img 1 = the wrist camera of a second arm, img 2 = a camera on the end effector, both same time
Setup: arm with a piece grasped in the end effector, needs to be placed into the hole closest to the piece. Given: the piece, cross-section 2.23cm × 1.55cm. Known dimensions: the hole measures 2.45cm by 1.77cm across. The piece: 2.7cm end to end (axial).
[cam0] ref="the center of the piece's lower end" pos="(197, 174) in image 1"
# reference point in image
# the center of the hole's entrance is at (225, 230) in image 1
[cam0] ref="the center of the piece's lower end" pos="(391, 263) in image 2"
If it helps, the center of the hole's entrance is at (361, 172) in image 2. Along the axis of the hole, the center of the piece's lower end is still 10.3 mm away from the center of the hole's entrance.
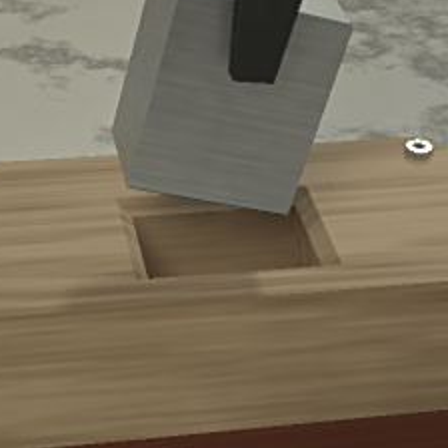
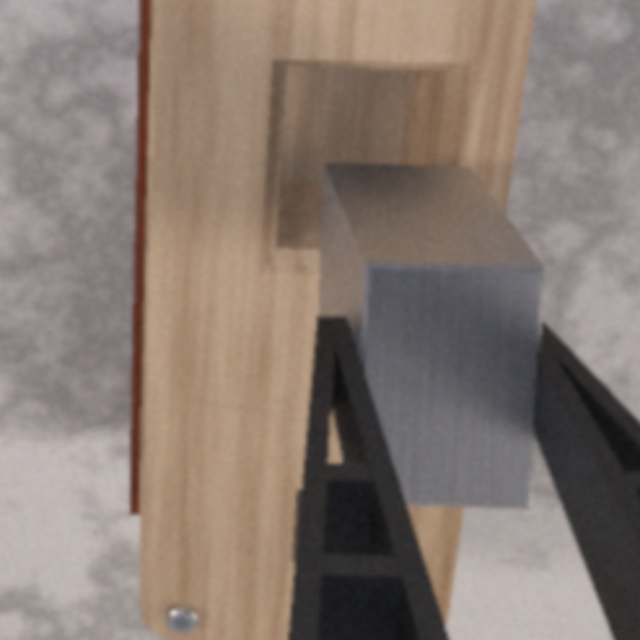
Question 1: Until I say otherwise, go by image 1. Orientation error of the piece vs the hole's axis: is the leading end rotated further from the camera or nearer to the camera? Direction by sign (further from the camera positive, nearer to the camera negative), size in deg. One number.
-3

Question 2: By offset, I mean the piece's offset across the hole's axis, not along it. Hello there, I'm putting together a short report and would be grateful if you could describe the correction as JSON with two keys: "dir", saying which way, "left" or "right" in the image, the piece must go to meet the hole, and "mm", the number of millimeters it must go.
{"dir": "right", "mm": 4}

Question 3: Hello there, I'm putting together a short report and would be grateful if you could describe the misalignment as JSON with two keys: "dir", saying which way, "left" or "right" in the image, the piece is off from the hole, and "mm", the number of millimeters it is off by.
{"dir": "left", "mm": 4}

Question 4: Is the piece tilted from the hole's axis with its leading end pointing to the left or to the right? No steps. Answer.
Left

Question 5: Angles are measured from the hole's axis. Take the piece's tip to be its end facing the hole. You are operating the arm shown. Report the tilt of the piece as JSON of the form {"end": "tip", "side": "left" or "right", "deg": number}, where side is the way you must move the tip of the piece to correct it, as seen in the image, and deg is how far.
{"end": "tip", "side": "right", "deg": 15}

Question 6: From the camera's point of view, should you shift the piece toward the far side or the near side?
The far side

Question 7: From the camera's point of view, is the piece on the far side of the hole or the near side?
The near side
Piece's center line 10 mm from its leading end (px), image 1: (218, 107)
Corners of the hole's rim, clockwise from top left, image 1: (131, 204), (296, 193), (324, 257), (149, 270)
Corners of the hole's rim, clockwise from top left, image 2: (289, 75), (451, 79), (429, 263), (276, 259)
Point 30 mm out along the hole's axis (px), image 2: (411, 358)
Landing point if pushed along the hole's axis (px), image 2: (376, 206)
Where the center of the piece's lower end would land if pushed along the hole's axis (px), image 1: (196, 240)
